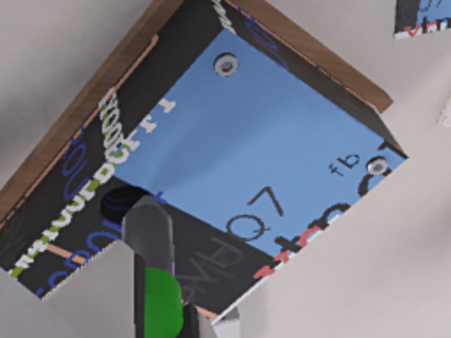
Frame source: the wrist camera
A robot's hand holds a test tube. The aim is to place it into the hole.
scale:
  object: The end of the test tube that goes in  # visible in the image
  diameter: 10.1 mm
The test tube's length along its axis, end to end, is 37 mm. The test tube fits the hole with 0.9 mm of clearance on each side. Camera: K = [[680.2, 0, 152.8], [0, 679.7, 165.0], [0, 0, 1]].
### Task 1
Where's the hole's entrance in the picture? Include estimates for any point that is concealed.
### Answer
(127, 207)
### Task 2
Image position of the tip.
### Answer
(147, 199)
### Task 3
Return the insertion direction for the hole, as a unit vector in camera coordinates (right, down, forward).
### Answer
[-0.14, -0.63, 0.77]
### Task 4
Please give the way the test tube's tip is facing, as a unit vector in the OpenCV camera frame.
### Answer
[-0.01, -0.52, 0.85]
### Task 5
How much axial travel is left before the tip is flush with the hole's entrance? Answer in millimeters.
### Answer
1.6 mm
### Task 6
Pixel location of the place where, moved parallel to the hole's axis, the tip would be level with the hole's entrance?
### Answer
(146, 195)
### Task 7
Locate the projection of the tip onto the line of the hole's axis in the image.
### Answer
(128, 212)
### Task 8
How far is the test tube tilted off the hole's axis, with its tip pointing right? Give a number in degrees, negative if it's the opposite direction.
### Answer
6
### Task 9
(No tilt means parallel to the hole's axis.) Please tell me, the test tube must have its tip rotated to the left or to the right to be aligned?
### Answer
To the left.
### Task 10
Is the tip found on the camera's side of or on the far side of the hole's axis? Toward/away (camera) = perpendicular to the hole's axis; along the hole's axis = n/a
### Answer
camera's side
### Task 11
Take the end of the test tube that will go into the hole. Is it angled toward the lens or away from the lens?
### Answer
Away from the lens
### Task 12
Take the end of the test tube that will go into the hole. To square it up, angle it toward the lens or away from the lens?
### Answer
Toward the lens
